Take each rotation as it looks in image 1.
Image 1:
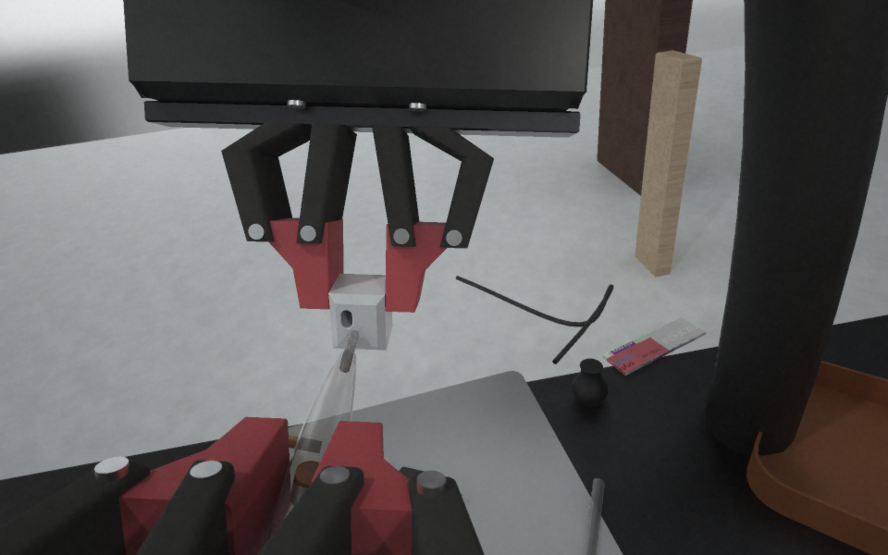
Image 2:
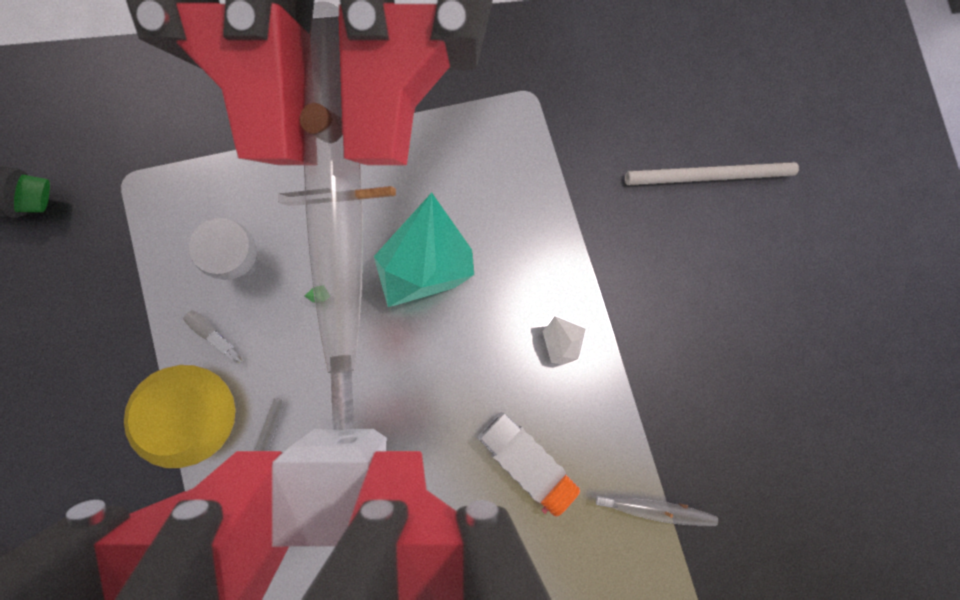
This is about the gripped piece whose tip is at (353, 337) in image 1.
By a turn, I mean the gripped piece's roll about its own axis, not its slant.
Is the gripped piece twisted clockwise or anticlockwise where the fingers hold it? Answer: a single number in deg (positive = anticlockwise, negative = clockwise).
-14
